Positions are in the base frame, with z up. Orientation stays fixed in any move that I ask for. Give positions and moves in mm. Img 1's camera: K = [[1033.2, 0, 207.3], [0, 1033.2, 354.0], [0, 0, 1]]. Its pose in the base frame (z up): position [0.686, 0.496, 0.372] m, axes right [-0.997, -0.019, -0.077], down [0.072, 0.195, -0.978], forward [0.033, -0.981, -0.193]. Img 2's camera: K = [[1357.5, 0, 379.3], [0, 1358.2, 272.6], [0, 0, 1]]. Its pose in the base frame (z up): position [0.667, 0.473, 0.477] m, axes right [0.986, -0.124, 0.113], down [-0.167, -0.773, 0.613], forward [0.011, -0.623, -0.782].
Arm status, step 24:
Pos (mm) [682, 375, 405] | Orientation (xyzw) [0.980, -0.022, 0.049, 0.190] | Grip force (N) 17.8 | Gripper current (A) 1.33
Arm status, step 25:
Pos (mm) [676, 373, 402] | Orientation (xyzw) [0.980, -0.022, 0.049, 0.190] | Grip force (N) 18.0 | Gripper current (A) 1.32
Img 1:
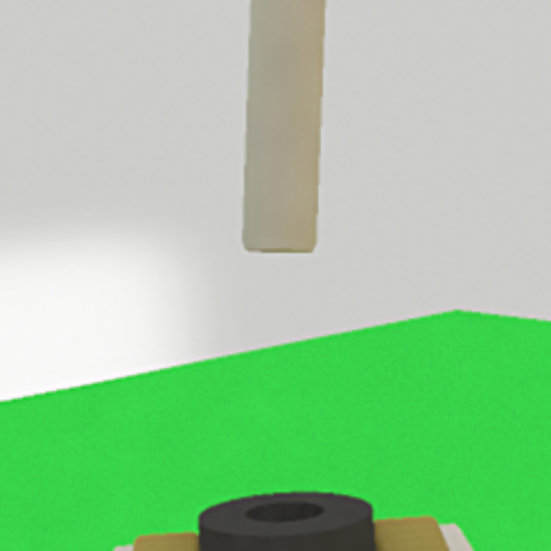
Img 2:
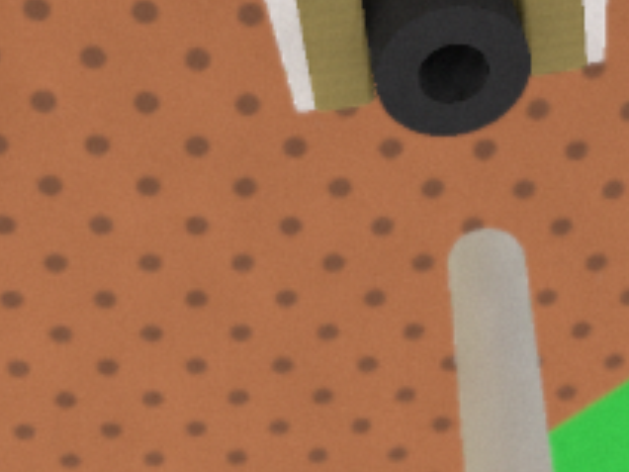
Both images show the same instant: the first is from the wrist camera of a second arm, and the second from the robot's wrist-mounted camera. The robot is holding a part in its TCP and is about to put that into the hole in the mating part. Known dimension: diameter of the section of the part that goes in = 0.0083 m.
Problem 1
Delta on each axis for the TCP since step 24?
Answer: [-6, -2, -3]

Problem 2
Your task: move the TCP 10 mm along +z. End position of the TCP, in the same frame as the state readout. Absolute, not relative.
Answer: [676, 373, 412]
